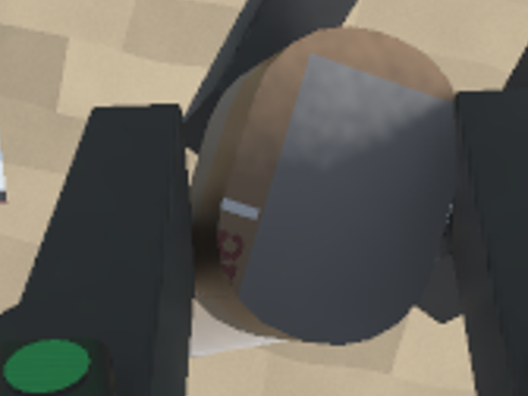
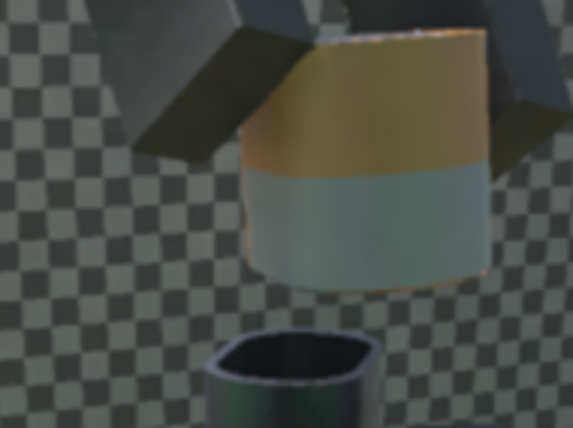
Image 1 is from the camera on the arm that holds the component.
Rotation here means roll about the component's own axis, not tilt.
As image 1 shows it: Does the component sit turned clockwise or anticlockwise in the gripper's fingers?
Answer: clockwise
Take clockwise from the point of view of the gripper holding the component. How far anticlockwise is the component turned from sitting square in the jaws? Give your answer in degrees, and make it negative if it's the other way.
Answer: -19.4
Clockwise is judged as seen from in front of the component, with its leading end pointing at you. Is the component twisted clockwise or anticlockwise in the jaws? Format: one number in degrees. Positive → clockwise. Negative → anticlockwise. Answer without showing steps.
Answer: -19.4
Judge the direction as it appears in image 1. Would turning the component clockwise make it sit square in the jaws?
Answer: no
